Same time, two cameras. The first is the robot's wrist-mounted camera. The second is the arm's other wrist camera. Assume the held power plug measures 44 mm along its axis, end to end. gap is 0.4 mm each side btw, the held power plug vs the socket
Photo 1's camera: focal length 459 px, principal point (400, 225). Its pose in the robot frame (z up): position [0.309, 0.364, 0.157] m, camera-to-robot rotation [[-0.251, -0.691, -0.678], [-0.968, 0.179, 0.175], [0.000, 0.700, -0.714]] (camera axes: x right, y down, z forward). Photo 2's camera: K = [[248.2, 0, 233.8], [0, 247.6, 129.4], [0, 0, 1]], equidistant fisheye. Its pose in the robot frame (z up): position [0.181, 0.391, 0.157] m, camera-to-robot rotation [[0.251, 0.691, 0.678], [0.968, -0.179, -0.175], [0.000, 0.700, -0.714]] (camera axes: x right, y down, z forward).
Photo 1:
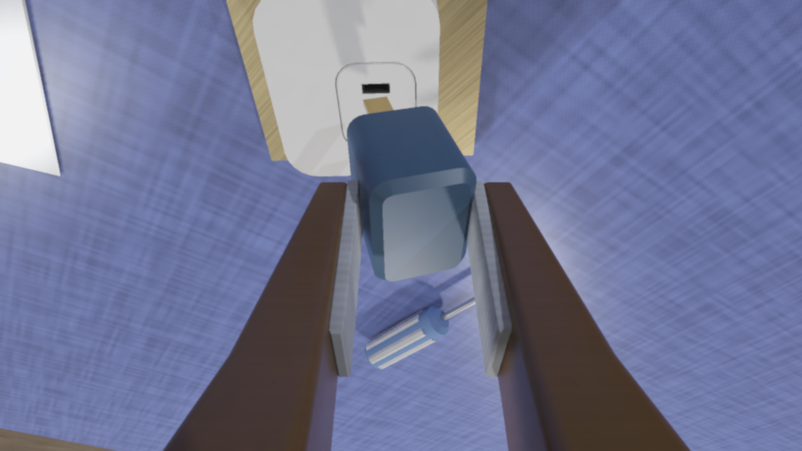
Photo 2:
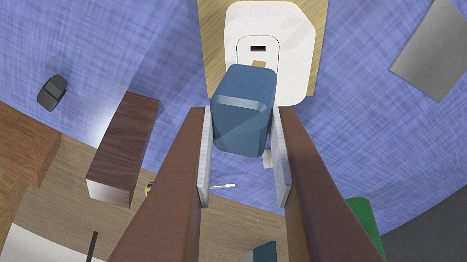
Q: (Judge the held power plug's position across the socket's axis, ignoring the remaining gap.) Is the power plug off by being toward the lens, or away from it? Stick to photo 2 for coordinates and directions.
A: Away from the lens, 2.3 mm.
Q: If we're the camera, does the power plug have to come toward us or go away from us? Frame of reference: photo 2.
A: toward us
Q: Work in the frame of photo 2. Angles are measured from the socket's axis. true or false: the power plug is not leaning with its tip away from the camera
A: false
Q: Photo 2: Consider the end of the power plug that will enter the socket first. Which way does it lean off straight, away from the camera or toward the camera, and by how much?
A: Away from the camera, 3°
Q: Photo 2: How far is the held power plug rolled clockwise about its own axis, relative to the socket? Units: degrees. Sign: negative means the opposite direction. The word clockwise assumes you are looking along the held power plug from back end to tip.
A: 2
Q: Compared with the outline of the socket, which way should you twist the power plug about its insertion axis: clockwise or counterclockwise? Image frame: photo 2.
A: Twist it counterclockwise.
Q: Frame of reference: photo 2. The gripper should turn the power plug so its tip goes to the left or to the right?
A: So the tip goes to the left.
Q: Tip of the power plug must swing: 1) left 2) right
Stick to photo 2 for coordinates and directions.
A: 1
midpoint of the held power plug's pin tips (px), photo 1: (375, 121)
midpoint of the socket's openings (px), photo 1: (377, 108)
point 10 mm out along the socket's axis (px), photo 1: (376, 128)
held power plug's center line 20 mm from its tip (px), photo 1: (394, 165)
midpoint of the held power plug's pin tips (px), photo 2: (259, 72)
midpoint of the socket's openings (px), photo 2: (257, 59)
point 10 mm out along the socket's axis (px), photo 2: (259, 68)
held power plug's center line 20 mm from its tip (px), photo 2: (250, 95)
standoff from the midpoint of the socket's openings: 10.3 mm
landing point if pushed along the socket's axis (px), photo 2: (257, 63)
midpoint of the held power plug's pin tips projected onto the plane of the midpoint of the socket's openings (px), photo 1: (377, 101)
